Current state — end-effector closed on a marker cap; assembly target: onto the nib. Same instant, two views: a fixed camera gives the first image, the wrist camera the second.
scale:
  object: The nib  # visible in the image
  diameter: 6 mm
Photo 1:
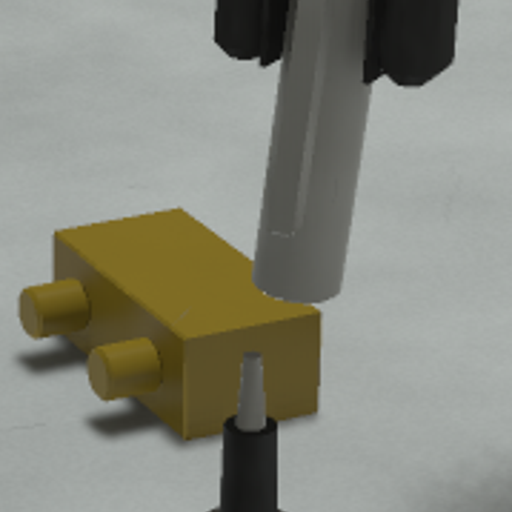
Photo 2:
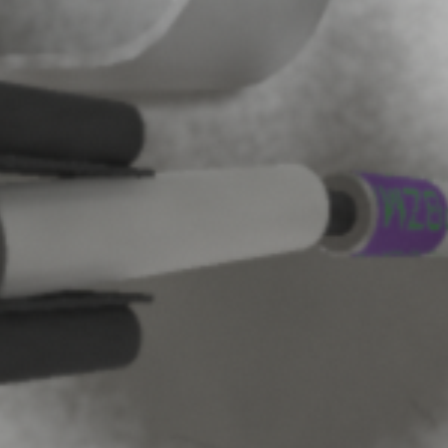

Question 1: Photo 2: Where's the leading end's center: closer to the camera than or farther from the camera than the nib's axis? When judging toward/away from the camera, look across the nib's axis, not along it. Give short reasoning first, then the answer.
Photo 2: leading end at [296, 206], nib at [241, 208]
Photo 1: leading end at [296, 284], nib at [252, 354]
Let g be the gap along the axis, d the offset away from photo 2's camera, and s the offset downward in photo 2
s ≈ -0.5 mm
In photo 2 it looks -5.9 mm out along the axis: 0.67 g + 0.75 d = -5.9
In photo 1 it looks 7.2 mm out along the axis: 0.91 g - 0.38 d - 0.18 s = 7.2
Solving: g = 3.3 mm, d = -10.8 mm
So: closer
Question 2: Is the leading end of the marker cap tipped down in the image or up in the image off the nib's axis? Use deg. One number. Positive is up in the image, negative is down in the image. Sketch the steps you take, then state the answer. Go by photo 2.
Leading end at [296, 206]
30 mm back along its center line: [73, 233]
If it were straight, that would be at [73, 194]
The difference has a component of 38.7 px down in the image
At about 11.89 px/mm, that's 38.7 / 11.89 = 3.3 mm
Its tail end leans asin(3.3 / 30) = 6° that way, so its leading end points up in the image
So: 6
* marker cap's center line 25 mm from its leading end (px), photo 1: [329, 55]
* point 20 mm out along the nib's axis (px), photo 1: [257, 166]
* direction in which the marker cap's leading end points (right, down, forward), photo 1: [-0.09, 0.87, 0.48]
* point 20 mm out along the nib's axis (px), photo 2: [109, 202]
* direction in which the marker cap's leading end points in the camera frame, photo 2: [0.64, -0.10, 0.77]
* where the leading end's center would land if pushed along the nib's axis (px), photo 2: [315, 207]
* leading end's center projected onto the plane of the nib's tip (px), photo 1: [295, 314]
